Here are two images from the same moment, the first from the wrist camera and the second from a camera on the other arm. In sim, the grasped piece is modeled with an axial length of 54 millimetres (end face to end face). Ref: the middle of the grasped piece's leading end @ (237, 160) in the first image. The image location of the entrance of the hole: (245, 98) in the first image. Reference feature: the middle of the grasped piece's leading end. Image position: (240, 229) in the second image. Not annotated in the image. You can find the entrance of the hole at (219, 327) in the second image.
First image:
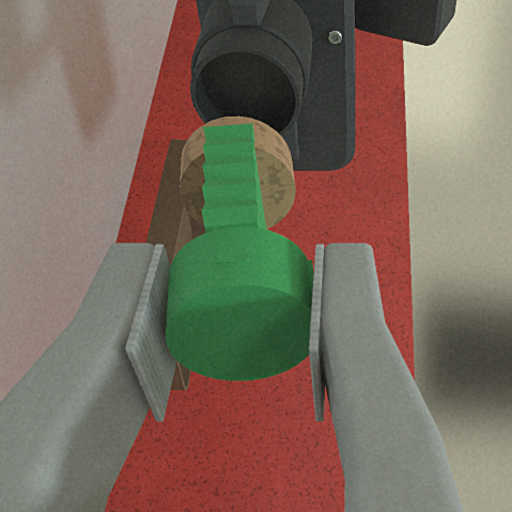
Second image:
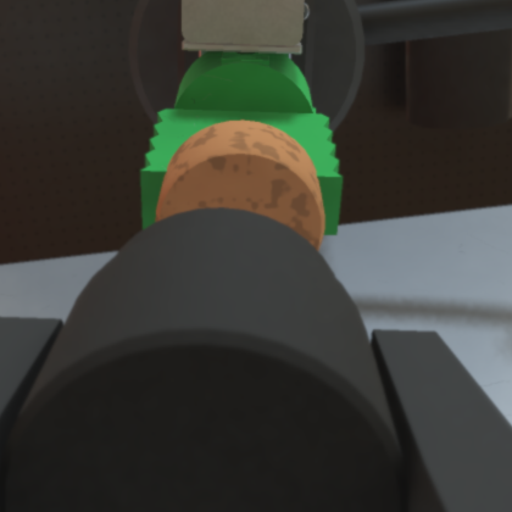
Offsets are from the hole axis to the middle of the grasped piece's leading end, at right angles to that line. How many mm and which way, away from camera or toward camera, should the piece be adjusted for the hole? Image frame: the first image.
2.2 mm away from the camera.
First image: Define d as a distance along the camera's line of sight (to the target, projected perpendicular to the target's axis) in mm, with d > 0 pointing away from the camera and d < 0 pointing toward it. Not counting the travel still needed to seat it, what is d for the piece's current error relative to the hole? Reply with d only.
-2.2
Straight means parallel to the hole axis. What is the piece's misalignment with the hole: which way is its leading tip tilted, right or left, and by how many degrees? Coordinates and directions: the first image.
Left, 8 degrees
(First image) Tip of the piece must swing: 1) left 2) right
2
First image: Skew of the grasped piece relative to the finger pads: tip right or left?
Left
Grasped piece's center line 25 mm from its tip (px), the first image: (239, 231)
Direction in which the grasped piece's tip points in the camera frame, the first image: [-0.14, -0.74, 0.65]
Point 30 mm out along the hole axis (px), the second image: (227, 239)
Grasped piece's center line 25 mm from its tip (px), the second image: (242, 164)
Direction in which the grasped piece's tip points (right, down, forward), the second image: [-0.01, 0.52, -0.86]
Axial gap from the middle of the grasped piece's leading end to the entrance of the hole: 30.1 mm
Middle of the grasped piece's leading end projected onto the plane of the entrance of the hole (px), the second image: (235, 315)
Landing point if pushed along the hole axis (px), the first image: (251, 92)
